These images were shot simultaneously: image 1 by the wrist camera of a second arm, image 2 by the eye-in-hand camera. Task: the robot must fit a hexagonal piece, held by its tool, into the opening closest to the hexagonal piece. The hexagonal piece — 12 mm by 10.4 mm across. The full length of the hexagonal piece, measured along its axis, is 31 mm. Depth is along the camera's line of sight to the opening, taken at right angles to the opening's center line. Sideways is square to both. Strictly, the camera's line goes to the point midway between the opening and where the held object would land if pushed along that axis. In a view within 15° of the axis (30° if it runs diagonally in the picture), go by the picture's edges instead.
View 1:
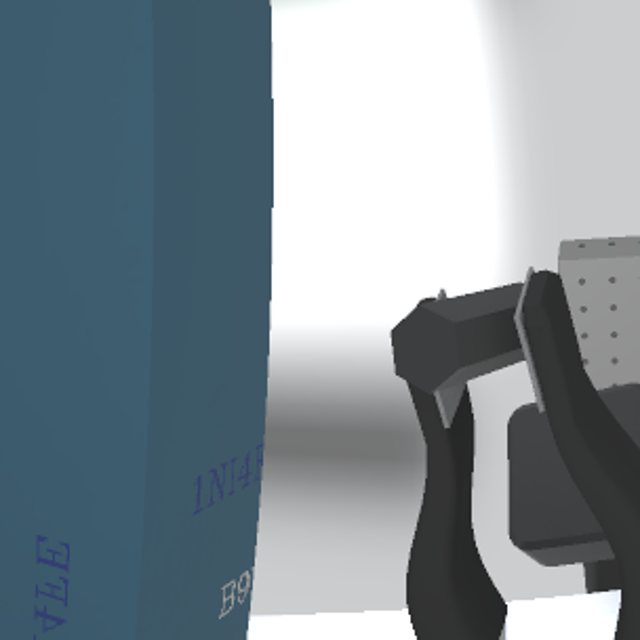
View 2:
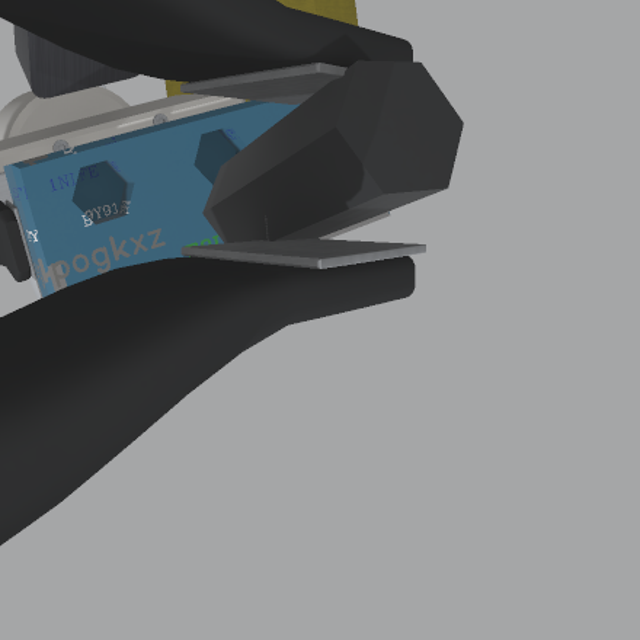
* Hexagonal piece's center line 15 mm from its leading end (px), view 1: (477, 334)
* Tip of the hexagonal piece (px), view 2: (252, 209)
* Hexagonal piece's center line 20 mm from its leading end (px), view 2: (335, 162)
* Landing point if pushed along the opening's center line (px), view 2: (100, 199)
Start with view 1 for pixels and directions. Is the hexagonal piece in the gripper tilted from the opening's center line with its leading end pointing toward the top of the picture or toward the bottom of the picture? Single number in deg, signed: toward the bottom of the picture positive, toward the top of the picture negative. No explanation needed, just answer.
-7
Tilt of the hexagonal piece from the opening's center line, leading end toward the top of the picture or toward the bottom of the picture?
Up
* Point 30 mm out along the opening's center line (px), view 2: (147, 192)
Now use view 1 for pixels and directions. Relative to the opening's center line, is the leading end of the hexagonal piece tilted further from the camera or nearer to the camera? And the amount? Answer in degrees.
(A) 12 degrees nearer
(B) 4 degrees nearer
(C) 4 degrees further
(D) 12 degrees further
D
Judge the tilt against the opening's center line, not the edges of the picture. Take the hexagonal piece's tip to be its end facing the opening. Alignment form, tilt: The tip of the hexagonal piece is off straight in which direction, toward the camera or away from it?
The tip is off straight by 12° away from the camera.
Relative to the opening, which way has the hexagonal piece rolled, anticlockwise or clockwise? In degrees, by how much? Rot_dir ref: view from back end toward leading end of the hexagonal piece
12 degrees clockwise
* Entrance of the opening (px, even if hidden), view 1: (141, 486)
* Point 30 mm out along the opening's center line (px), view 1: (309, 407)
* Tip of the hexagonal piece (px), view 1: (424, 349)
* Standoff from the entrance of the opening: 71 mm
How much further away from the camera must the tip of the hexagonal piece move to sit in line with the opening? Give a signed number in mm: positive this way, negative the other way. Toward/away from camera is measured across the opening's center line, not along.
-2
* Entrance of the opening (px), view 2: (103, 191)
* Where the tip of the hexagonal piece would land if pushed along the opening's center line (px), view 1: (126, 497)
